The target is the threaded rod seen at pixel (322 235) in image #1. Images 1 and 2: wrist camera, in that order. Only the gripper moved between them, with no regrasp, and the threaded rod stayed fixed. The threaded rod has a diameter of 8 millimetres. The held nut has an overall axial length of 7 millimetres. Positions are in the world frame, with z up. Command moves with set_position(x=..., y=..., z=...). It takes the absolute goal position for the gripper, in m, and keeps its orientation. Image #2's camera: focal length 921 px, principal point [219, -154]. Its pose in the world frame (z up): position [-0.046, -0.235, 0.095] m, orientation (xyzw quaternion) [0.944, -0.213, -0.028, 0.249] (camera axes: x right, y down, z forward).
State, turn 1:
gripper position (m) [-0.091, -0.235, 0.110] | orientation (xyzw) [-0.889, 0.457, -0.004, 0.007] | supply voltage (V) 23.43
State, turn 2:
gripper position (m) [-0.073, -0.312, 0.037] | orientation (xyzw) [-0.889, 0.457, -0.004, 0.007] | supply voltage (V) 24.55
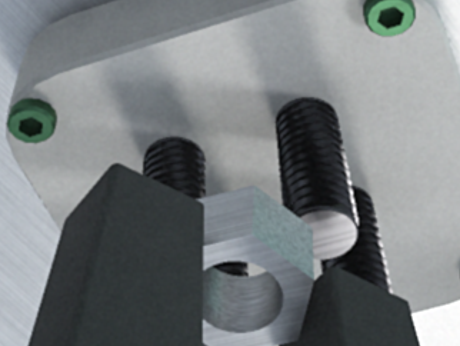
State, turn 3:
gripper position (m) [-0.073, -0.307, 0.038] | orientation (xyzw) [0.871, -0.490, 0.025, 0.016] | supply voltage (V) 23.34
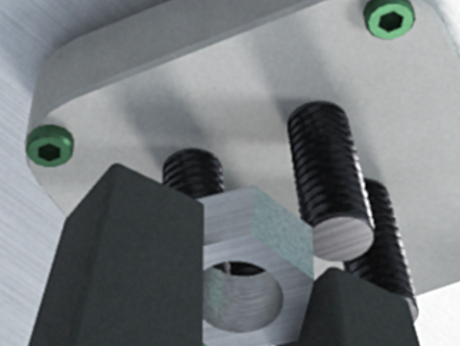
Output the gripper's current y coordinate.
-0.307

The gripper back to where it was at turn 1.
set_position(x=-0.091, y=-0.235, z=0.110)
